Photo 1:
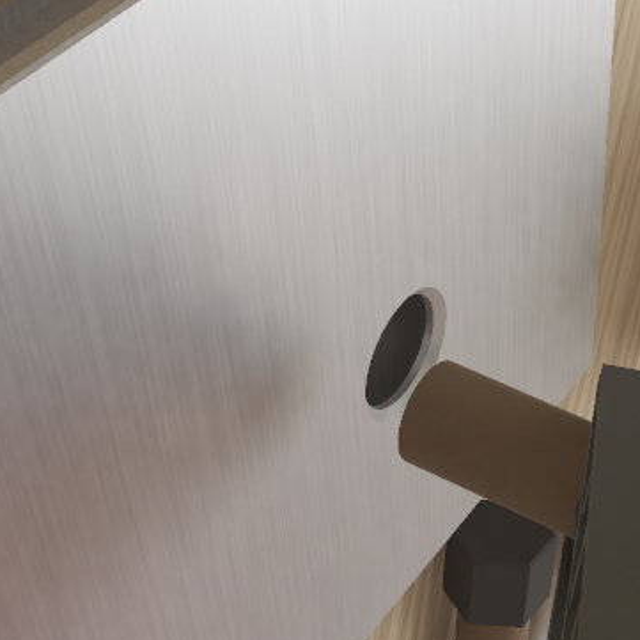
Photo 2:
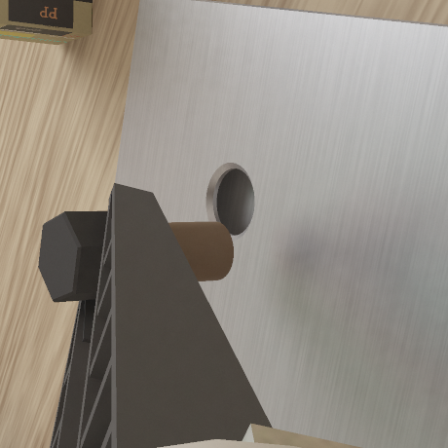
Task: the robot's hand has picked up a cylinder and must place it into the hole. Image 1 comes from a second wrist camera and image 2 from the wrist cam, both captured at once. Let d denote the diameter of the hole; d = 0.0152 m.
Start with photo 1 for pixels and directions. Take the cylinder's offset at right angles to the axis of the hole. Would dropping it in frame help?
No
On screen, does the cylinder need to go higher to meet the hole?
Yes
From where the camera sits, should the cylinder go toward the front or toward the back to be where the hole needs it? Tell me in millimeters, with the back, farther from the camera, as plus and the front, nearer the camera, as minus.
+13.7 mm
